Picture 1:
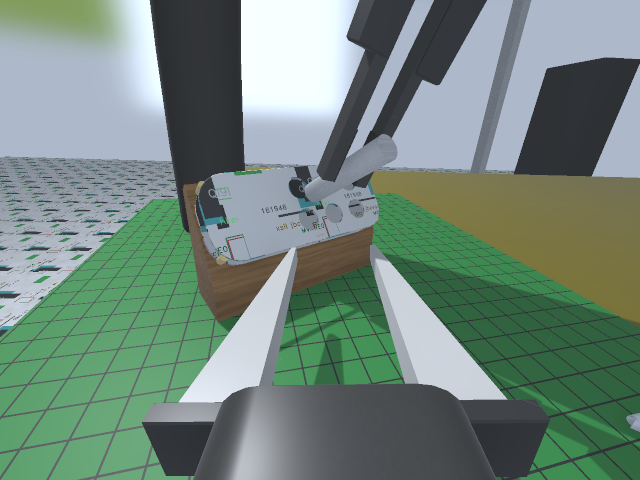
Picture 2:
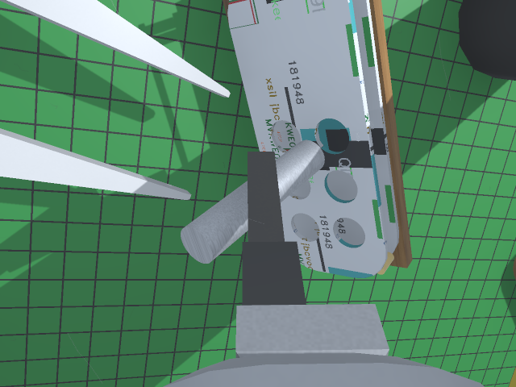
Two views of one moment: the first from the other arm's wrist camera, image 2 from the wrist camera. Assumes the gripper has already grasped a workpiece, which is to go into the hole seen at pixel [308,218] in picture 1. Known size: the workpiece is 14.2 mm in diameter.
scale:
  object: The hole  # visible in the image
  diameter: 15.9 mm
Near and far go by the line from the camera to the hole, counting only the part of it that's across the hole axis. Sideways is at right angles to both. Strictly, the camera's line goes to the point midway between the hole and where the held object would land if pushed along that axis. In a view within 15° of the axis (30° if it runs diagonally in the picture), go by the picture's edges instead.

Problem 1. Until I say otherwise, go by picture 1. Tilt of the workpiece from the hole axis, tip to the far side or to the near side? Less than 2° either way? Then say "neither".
neither
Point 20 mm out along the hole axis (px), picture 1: (323, 209)
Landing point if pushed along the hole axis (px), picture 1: (308, 196)
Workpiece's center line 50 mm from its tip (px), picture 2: (233, 216)
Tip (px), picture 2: (310, 155)
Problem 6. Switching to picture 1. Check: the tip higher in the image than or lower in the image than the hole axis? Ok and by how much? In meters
Higher, 0.0129 m
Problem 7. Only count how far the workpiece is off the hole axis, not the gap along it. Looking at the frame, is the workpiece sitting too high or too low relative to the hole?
Too high
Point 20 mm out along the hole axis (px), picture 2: (260, 154)
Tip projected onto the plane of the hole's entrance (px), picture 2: (318, 148)
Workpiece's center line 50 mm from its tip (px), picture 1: (362, 162)
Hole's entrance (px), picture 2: (285, 137)
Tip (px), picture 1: (313, 192)
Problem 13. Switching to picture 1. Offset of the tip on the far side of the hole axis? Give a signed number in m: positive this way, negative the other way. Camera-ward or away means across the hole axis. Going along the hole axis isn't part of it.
0.0107
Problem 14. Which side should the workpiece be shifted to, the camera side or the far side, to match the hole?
The camera side, 10.7 mm.
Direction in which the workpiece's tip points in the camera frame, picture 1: [-0.56, 0.20, 0.80]
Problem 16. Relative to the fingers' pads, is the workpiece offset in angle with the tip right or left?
Left
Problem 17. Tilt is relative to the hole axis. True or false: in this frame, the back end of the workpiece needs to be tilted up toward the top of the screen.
True
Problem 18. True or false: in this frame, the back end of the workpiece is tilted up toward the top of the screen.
False
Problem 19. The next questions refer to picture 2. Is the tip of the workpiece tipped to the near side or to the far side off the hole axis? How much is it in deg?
Near side, 4°
